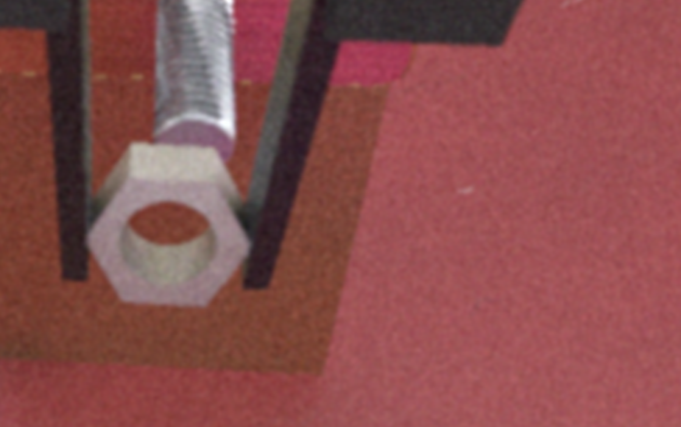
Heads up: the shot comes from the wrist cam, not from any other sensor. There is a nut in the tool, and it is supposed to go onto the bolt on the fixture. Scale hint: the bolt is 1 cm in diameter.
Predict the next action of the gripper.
Tilt the nut's rear end 19 deg to the far side, pivoting on its leading end. Move the nut 3 mm right and 1 mm to the near side. Then guide it straight on.
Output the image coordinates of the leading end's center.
[169, 206]
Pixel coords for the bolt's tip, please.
[194, 146]
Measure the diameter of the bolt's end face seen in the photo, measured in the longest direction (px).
80 px
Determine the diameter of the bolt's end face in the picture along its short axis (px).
56 px
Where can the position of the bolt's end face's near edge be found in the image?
[194, 117]
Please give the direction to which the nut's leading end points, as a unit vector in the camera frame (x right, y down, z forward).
[0.10, -0.48, 0.87]
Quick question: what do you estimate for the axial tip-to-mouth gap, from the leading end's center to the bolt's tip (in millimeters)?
9 mm
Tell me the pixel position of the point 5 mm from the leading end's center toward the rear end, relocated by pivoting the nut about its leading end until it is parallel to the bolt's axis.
[168, 238]
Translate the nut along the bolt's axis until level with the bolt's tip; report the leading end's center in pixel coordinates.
[170, 152]
